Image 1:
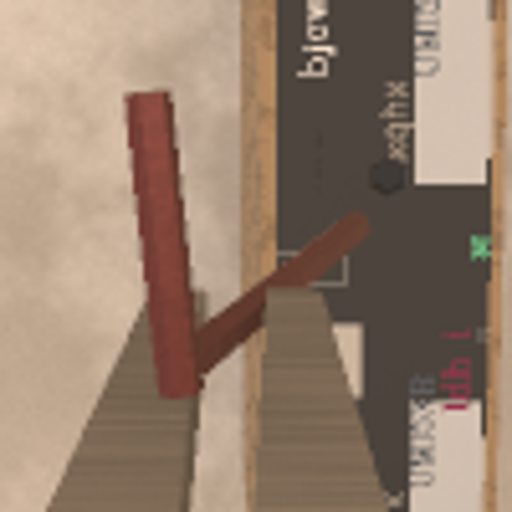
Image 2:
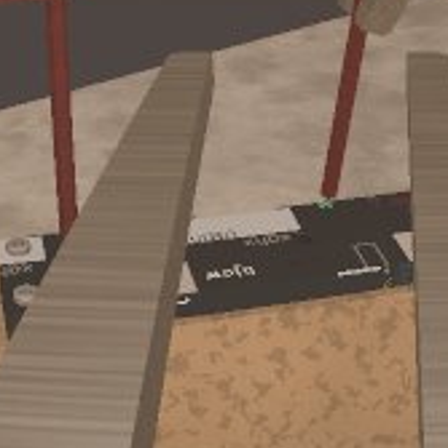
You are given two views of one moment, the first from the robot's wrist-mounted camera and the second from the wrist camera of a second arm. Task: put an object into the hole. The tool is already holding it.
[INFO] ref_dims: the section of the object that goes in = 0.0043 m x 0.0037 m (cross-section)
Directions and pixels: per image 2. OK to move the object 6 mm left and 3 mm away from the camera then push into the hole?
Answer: Not yet. Tilt the object's rear end 5.2 degrees left and 13.1 degrees away from the camera, pivoting on its leading end. Turn it 5.5 degrees clockwise, as seen from its rear end. Then make that move, and push it straight in.
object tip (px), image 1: (356, 225)
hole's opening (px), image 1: (389, 177)
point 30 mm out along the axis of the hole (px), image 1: (398, 212)
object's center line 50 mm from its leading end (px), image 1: (248, 313)
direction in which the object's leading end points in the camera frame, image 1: [0.22, -0.20, 0.95]
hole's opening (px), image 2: (301, 237)
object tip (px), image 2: (328, 194)
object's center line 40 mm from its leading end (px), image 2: (353, 55)
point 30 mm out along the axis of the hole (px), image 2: (305, 125)
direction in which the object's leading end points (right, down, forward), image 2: [-0.17, 0.81, 0.57]
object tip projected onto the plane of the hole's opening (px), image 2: (326, 246)
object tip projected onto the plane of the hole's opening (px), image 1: (354, 208)
